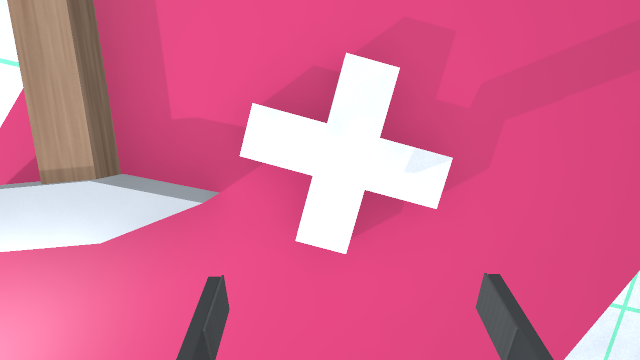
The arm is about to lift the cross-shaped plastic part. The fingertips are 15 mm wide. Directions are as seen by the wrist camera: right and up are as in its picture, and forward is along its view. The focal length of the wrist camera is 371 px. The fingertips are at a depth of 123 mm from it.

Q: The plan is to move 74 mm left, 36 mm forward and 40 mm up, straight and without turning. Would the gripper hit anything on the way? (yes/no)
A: yes
